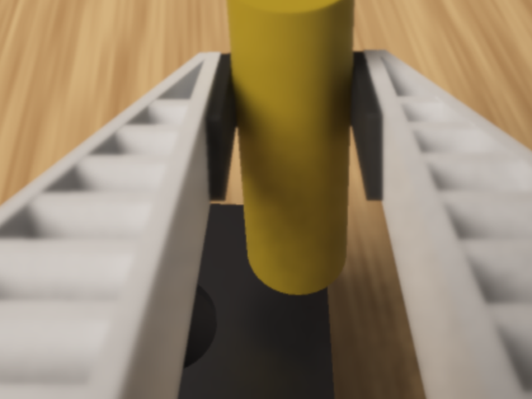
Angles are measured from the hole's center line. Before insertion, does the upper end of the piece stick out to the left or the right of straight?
left
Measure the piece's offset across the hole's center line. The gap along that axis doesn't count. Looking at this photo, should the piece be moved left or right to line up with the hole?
It should be moved left.
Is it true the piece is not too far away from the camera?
No
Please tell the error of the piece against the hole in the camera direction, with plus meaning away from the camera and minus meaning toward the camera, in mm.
+6.4 mm
